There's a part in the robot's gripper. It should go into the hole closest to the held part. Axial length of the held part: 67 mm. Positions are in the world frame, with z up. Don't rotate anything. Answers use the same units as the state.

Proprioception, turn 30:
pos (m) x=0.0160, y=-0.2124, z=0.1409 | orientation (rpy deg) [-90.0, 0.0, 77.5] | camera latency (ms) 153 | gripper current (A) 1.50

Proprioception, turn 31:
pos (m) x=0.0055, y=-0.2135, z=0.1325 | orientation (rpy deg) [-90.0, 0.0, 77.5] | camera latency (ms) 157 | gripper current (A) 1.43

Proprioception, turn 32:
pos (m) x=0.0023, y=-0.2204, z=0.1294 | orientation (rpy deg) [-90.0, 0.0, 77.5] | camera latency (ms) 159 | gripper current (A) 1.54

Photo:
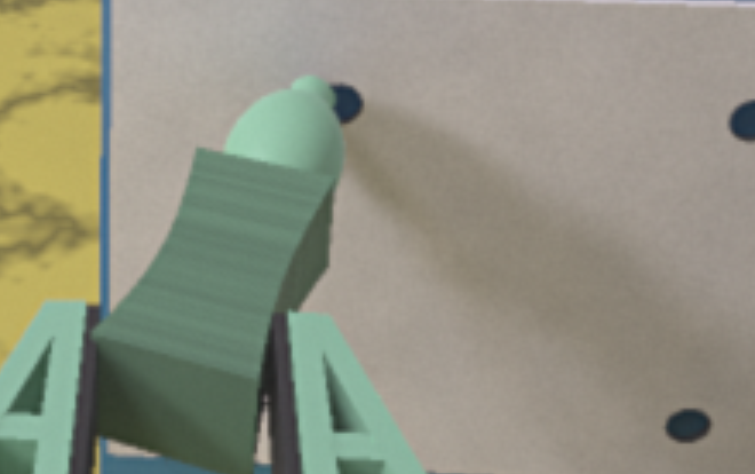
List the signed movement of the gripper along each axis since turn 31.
x=-0.0032, y=-0.0069, z=-0.0031
